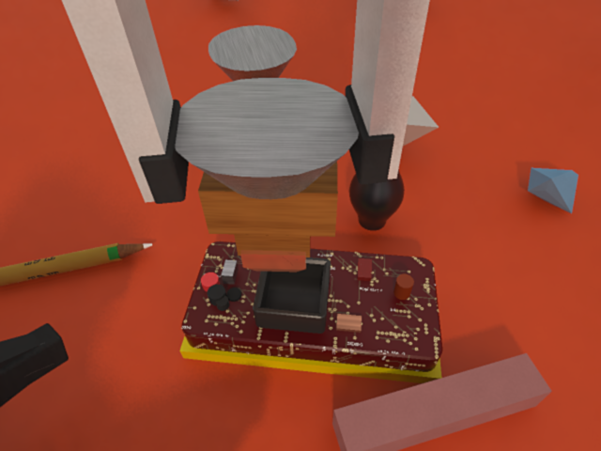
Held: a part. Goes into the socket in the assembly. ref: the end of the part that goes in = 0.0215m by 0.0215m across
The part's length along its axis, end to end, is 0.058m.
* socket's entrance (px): [293, 283]
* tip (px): [277, 255]
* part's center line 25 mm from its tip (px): [273, 207]
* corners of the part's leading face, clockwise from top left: [260, 240], [298, 241], [296, 271], [256, 270]
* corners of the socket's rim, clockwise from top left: [269, 258], [324, 263], [319, 311], [259, 305]
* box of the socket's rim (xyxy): [259, 258, 324, 311]
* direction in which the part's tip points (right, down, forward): [0.02, 0.68, 0.73]
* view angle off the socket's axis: 34.2°
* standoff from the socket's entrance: 10.2 mm
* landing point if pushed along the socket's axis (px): [279, 271]

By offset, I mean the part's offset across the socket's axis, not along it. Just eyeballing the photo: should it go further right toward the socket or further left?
It should go further right.

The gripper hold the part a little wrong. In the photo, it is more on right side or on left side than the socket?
Left side

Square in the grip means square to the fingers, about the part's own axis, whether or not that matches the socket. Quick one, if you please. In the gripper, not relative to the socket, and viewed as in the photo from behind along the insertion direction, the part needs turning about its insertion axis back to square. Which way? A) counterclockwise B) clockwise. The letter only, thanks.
A

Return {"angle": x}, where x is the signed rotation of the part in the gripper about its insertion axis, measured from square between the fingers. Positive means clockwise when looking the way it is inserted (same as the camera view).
{"angle": 9.0}

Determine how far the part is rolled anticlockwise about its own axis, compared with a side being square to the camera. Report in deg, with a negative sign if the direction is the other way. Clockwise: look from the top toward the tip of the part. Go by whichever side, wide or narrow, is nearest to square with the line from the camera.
-8.7

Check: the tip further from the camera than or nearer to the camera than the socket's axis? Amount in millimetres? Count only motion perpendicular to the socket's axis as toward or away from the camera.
6.0 mm further

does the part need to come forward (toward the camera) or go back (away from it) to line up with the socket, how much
forward, 6.0 mm

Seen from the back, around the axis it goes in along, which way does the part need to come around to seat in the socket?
Clockwise

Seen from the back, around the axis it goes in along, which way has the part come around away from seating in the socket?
Counterclockwise
